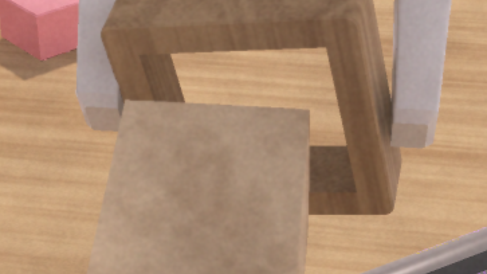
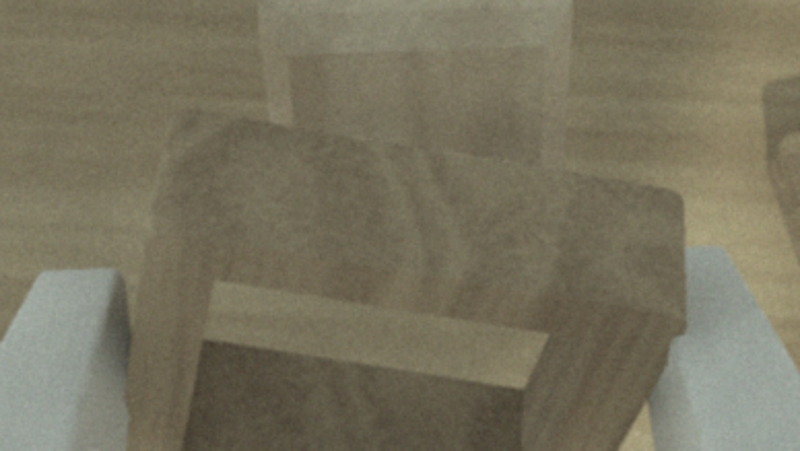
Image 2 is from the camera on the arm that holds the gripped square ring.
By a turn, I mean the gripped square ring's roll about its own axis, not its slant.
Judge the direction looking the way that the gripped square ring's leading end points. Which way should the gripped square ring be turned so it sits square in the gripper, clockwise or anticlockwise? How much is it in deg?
11° anticlockwise
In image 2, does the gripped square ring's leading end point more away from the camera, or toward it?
Away
